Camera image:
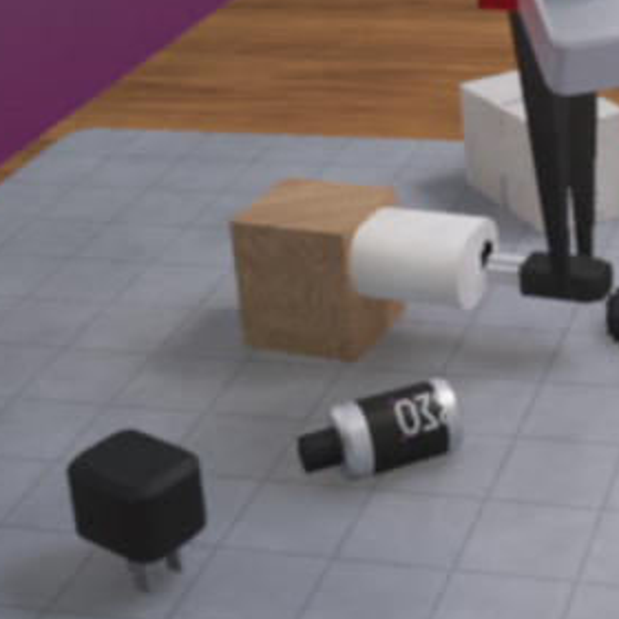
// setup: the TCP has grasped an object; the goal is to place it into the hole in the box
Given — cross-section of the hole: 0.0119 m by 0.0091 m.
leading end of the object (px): [490, 268]
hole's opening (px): [486, 254]
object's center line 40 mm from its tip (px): [589, 280]
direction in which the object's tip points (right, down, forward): [-0.93, -0.06, 0.35]
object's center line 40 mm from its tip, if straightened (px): [589, 280]
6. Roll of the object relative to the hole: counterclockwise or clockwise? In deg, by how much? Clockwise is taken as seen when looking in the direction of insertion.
Can't tell exactly from this view: somewhere between 7 degrees clockwise and 27 degrees counterclockwise. I'd look again from closer, or from another side.
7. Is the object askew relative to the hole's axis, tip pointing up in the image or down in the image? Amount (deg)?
0 degrees
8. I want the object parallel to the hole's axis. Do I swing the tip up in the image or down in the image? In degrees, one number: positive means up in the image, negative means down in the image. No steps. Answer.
0
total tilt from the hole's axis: 0 degrees
